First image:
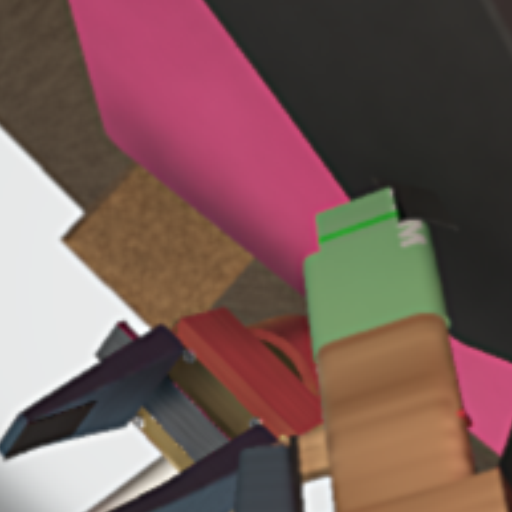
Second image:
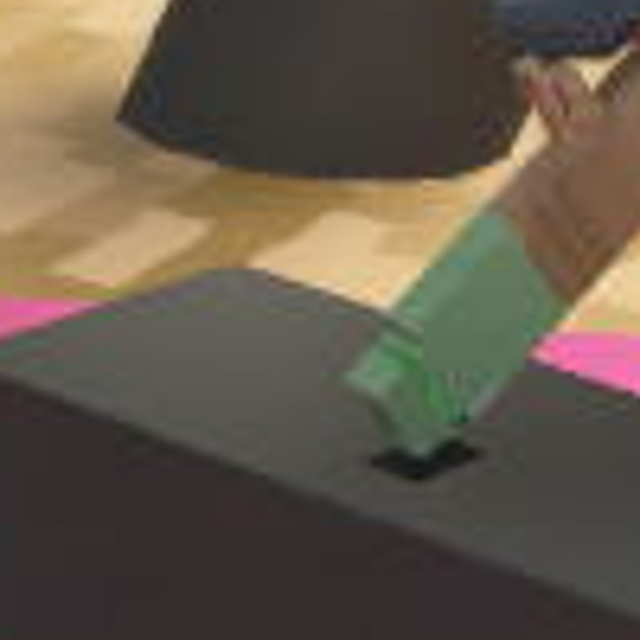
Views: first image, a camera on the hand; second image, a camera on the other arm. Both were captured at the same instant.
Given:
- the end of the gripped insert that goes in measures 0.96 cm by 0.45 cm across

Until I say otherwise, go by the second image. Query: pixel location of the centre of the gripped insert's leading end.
(383, 419)

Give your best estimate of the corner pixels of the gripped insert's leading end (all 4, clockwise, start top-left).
(345, 379), (378, 399), (420, 458), (387, 438)

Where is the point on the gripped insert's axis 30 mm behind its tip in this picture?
(607, 169)

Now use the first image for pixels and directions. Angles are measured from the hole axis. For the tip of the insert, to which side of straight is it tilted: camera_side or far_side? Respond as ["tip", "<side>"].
["tip", "far_side"]

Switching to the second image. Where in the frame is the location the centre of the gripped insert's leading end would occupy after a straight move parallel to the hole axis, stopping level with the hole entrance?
(377, 463)

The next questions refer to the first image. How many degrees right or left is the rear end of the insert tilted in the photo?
36° right.

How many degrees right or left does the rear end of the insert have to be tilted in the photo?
36° left.

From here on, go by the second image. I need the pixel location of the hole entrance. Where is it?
(424, 456)

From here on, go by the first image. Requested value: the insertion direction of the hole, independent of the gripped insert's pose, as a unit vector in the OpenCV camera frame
[0.63, -0.73, 0.25]

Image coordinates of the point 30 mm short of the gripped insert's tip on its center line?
(395, 435)

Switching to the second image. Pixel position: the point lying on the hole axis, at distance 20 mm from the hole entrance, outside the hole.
(451, 239)

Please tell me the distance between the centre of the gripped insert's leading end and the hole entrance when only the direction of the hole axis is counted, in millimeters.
4 mm

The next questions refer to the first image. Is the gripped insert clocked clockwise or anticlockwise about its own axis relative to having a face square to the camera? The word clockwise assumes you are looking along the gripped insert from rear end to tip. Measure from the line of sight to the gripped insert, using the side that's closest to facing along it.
Anticlockwise

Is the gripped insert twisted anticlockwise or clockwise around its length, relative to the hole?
Clockwise

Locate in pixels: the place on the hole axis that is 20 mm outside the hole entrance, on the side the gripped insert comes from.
(304, 331)

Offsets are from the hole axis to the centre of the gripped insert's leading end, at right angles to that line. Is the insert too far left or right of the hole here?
left

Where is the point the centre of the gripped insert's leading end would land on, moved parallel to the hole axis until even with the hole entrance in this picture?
(381, 186)

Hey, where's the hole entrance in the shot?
(413, 202)

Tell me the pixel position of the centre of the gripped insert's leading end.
(359, 211)

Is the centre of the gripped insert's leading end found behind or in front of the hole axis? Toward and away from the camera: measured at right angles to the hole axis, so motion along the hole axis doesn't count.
Behind

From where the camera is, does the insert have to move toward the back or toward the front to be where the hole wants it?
front
